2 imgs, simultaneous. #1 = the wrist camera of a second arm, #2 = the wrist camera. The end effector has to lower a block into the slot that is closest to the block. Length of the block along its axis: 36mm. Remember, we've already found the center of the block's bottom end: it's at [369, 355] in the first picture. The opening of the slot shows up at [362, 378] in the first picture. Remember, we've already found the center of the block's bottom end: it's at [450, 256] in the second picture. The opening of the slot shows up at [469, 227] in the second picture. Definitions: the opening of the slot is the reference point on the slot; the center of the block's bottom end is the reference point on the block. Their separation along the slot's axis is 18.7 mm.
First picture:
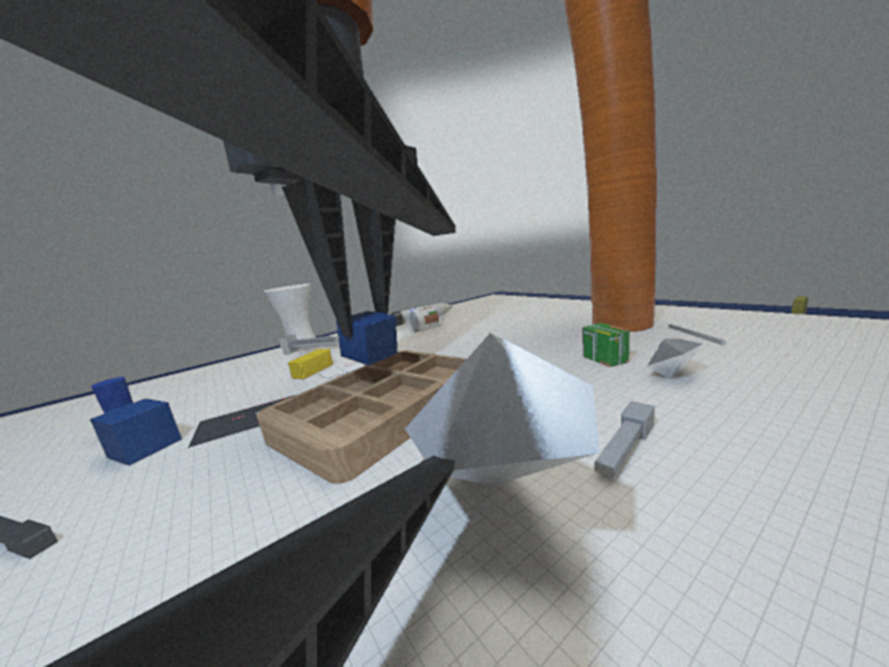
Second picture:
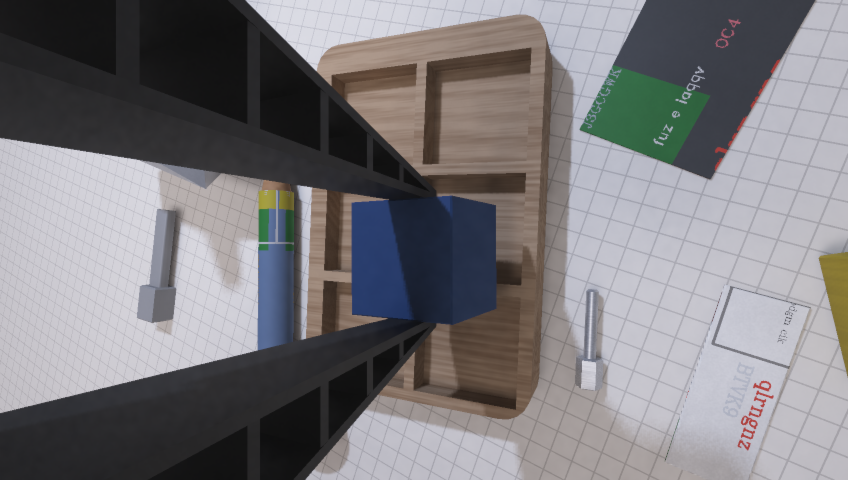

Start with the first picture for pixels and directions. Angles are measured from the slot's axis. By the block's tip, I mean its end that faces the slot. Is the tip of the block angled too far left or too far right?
Too far left
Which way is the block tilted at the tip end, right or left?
Left
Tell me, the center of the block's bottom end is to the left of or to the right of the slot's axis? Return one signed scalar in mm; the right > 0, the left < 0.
10
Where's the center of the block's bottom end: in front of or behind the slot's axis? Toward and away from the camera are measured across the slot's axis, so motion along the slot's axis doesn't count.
behind
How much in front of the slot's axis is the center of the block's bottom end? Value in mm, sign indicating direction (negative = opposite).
-6
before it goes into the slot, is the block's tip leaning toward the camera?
no
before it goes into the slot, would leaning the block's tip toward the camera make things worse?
no
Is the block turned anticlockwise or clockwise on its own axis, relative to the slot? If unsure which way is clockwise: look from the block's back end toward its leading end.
anticlockwise
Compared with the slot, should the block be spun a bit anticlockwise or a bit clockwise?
clockwise
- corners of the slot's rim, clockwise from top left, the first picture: [327, 383], [366, 366], [397, 372], [357, 392]
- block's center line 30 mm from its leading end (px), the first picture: [367, 324]
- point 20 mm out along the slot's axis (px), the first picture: [358, 357]
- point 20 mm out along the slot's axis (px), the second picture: [454, 225]
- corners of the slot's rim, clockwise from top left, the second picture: [422, 175], [526, 172], [521, 285], [417, 277]
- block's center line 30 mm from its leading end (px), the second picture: [408, 258]
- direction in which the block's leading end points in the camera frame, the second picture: [0.50, -0.01, 0.86]
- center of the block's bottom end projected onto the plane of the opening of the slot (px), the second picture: [464, 255]
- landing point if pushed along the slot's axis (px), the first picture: [373, 373]
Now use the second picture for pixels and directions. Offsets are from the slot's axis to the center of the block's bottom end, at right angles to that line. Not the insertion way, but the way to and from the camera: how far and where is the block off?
1 mm too far from the camera
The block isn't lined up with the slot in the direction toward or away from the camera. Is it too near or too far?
Too far
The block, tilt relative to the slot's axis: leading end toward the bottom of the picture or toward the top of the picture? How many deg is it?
up, 1°
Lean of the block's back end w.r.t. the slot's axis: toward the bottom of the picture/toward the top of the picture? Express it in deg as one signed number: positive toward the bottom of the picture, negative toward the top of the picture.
1
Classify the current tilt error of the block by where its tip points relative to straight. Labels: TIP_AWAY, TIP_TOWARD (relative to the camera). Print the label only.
TIP_TOWARD
